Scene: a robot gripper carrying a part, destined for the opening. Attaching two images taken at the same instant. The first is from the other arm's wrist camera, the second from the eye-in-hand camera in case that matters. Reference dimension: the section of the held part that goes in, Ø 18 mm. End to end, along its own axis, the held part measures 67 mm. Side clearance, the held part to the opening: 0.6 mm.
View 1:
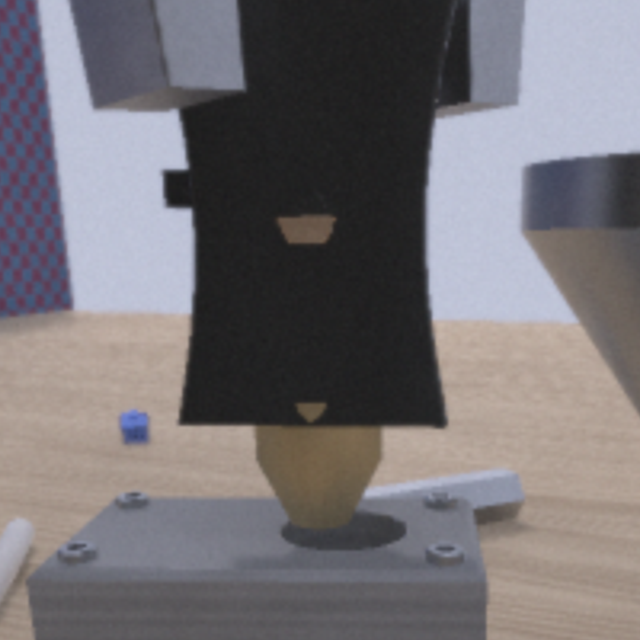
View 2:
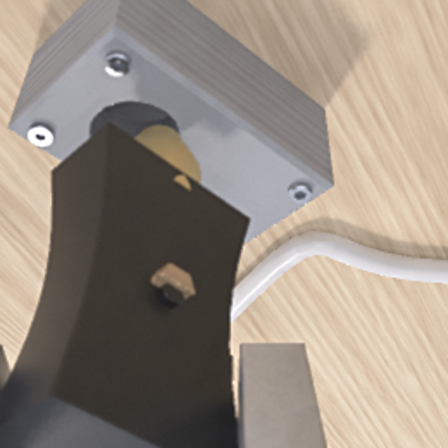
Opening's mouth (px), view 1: [343, 529]
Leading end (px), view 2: [160, 141]
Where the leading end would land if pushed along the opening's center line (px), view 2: [161, 130]
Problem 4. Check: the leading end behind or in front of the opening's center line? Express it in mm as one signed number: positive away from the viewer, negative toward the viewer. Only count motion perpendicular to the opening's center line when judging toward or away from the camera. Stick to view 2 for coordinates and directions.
-3
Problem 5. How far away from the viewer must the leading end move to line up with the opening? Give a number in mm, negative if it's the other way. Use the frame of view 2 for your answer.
3
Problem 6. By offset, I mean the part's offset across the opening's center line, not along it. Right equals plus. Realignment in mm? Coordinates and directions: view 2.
-5 mm
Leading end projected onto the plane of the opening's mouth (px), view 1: [321, 540]
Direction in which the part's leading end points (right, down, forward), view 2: [0.04, -0.63, 0.78]
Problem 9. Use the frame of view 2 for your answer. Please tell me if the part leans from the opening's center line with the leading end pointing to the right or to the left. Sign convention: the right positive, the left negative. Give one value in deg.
0.4
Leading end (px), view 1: [320, 519]
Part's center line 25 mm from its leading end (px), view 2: [147, 234]
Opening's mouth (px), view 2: [134, 136]
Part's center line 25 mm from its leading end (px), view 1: [317, 345]
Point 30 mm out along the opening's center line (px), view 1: [339, 327]
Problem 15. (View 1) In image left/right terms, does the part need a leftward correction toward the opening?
No
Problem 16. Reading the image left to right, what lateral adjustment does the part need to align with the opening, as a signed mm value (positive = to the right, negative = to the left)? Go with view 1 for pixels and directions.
+3 mm
